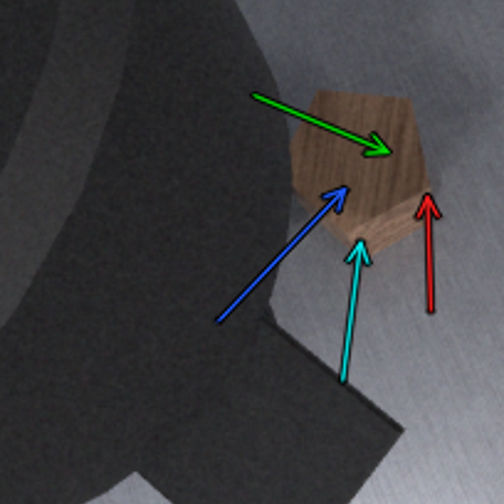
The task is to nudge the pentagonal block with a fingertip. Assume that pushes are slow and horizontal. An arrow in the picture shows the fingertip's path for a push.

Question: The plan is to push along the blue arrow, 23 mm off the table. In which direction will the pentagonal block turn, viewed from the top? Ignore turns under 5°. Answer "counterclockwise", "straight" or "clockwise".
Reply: straight
